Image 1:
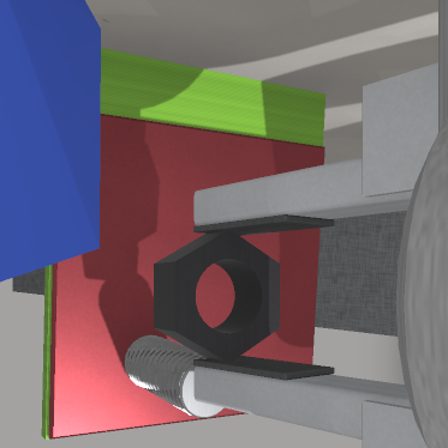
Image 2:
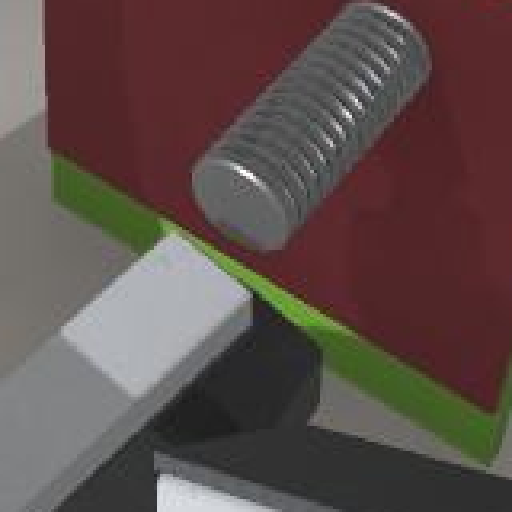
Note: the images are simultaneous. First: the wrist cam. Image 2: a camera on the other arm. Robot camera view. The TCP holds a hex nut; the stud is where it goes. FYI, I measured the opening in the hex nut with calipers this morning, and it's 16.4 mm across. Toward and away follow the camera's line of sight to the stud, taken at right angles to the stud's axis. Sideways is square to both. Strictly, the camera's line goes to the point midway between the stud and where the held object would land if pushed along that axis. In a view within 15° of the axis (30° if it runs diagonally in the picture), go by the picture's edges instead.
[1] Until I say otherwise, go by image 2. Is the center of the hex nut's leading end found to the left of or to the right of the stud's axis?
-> right
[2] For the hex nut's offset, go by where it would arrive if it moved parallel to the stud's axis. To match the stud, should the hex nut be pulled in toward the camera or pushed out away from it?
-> Pulled in
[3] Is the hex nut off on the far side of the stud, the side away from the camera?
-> Yes
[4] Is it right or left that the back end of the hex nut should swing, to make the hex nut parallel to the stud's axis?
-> left
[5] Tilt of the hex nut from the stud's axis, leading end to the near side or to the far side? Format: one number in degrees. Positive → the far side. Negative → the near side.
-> -3
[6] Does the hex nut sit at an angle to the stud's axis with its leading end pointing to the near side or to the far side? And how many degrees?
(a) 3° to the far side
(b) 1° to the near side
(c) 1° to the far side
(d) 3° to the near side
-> d
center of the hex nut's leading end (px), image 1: (204, 295)
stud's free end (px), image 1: (208, 388)
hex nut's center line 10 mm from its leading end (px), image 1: (222, 296)
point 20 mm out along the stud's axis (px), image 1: (253, 409)
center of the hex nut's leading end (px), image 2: (240, 333)
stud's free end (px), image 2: (237, 207)
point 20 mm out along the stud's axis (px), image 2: (143, 309)
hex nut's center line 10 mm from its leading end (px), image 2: (203, 390)
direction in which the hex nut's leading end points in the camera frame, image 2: [0.50, -0.66, 0.56]
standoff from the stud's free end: 1.9 mm
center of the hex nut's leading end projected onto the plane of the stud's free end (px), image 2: (248, 324)
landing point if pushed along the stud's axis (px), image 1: (200, 294)
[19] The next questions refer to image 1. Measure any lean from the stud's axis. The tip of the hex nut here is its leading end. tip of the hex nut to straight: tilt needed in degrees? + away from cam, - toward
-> -7°
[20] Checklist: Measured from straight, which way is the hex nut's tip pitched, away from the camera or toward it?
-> The tip is pitched 7° away from the camera.
